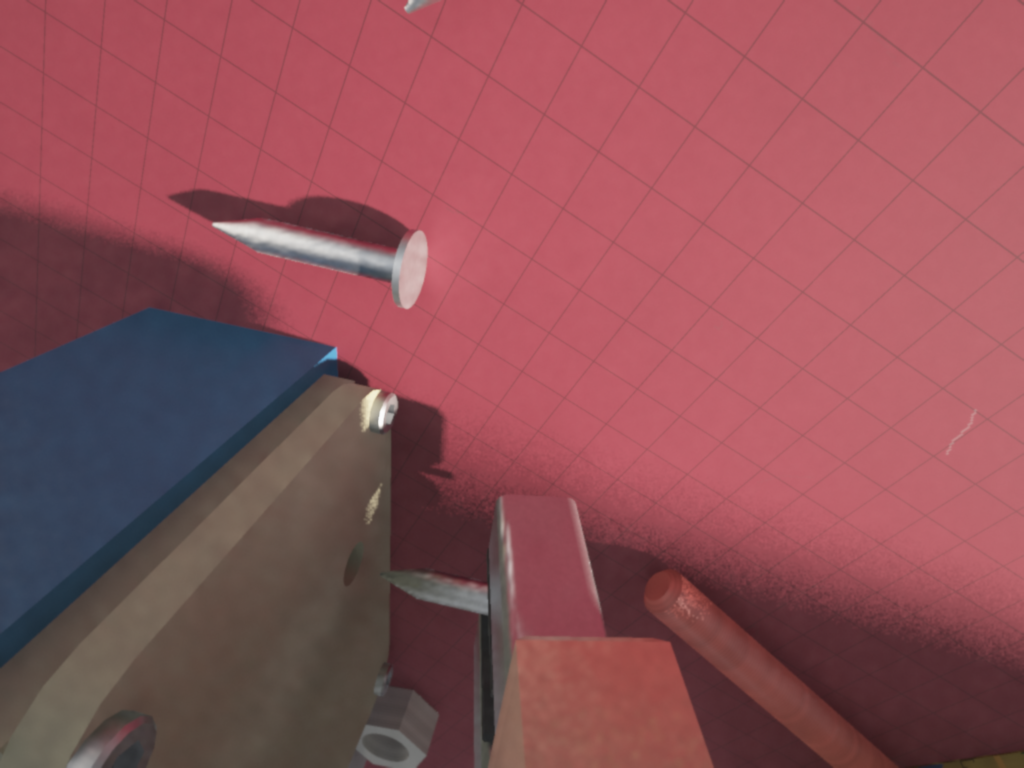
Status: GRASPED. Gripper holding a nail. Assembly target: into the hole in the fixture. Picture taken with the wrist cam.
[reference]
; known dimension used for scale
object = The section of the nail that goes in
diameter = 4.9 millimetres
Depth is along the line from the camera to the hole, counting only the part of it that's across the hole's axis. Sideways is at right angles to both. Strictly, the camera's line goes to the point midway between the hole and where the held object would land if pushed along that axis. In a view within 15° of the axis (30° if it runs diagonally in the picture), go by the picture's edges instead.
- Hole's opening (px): (353, 563)
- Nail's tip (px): (381, 573)
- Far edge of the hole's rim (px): (360, 565)
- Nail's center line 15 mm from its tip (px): (465, 593)
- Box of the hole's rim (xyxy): [343, 541, 363, 586]
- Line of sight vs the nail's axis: 68°
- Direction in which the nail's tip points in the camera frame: [-0.97, -0.13, 0.21]
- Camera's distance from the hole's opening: 9.5 cm
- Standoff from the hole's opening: 5 mm
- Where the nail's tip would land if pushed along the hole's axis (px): (354, 567)

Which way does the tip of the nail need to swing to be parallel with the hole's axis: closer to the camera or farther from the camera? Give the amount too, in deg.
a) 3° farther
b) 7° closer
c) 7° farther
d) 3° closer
b

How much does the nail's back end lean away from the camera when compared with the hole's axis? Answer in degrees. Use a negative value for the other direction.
-7

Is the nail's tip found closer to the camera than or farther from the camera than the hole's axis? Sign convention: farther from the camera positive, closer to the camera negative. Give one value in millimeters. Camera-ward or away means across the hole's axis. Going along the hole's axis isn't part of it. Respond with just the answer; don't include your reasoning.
1

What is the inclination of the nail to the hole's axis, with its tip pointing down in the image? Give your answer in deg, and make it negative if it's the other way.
1
